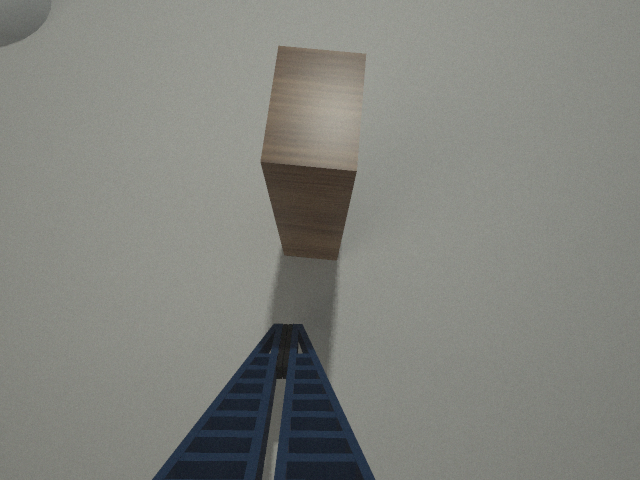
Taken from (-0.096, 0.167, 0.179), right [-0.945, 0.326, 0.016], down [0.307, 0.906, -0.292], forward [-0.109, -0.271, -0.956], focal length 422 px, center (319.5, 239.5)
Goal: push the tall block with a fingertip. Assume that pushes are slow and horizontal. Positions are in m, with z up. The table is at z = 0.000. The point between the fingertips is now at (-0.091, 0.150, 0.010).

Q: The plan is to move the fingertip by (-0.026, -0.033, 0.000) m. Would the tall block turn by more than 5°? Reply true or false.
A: true
